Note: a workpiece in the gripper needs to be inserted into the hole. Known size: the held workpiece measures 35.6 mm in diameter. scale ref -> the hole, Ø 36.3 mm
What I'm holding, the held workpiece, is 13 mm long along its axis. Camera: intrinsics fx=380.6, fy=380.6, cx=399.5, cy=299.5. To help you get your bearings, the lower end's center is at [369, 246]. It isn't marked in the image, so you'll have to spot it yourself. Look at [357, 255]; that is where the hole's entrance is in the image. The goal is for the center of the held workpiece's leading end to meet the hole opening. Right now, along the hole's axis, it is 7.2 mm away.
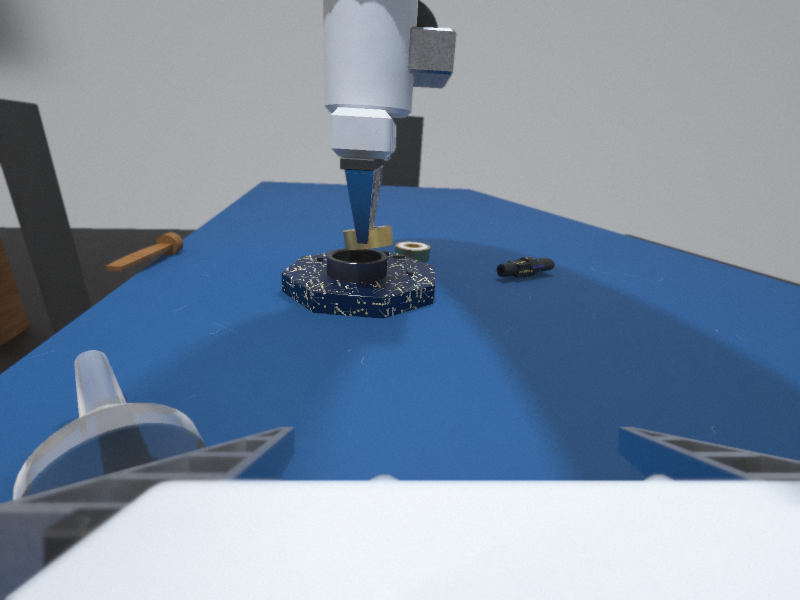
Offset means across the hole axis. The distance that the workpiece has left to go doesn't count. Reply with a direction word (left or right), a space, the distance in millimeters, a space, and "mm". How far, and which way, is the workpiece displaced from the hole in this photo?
right 9 mm
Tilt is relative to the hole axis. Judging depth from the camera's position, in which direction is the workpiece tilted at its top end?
Away from the camera's position
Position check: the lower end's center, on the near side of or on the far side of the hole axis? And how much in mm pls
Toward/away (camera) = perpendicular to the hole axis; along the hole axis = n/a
Hard to tell from this view: somewhere between 11 mm to the near side and 2 mm to the far side. A closer look or another angle would help.
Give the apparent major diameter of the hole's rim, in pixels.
49 px
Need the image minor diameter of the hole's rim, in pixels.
13 px
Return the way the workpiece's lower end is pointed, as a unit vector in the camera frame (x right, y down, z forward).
[0.10, 0.96, 0.24]
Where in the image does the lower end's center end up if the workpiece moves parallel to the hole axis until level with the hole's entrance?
[369, 255]
